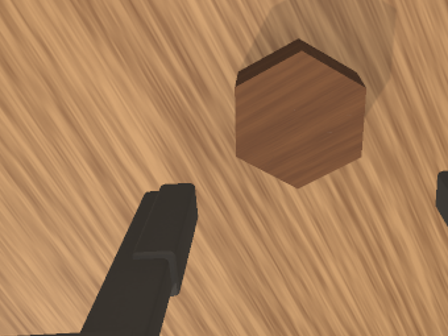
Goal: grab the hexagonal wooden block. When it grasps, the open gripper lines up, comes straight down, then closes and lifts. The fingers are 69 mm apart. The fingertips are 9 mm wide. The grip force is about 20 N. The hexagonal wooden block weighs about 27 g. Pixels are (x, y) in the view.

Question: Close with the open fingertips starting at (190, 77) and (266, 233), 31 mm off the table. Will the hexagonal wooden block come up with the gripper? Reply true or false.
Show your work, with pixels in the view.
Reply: Way in: clear.
Between the pads: nothing. They close 10 mm short of it.
Answer: false
